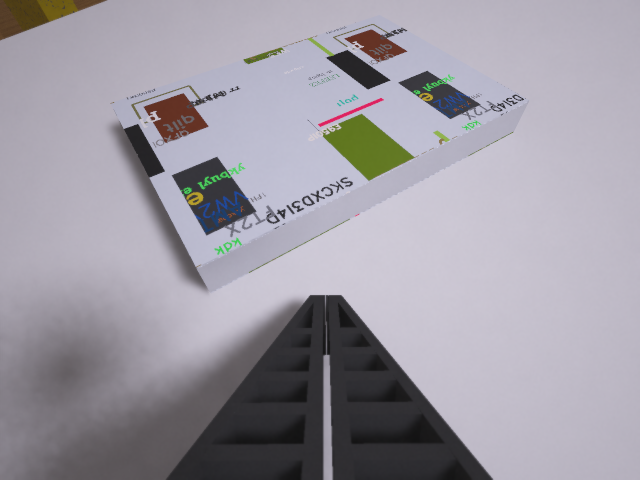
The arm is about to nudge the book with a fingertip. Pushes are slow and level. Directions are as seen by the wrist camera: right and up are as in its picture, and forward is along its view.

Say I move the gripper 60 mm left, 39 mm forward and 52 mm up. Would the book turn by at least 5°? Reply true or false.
true

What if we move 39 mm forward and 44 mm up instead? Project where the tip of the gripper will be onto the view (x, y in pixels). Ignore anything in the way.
(324, 201)
